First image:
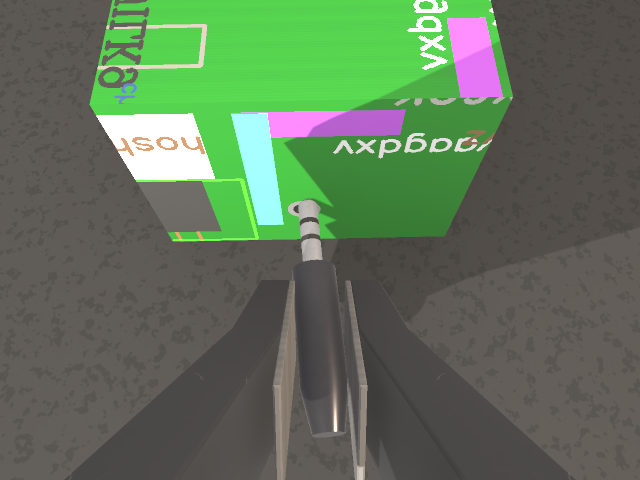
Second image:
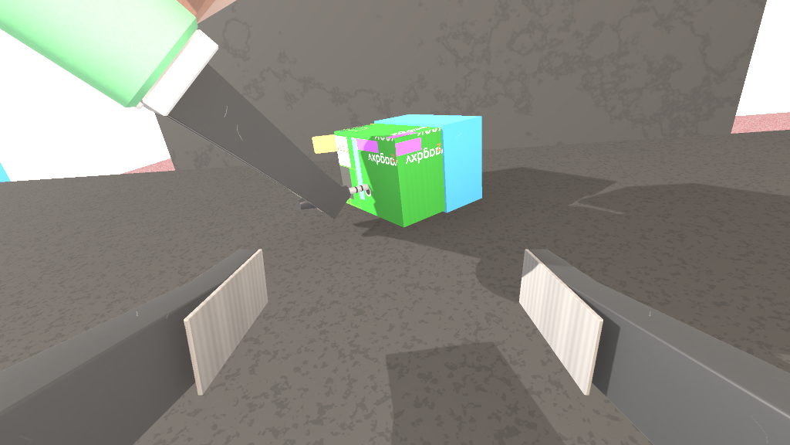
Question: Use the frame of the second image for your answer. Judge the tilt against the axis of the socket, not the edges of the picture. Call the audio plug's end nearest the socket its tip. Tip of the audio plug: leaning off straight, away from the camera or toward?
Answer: Away

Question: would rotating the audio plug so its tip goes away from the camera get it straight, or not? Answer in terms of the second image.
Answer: no

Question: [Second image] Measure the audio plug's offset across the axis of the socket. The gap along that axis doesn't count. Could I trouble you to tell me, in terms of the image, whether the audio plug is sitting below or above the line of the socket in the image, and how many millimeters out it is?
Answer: Above, 2.4 mm

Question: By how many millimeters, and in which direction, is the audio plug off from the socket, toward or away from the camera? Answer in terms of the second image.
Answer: 1.6 mm toward the camera

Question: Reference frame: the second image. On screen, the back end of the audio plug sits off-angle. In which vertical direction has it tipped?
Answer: Up

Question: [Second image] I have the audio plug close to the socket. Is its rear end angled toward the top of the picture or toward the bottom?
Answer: Top

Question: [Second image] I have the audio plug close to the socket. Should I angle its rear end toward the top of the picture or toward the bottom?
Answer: Bottom
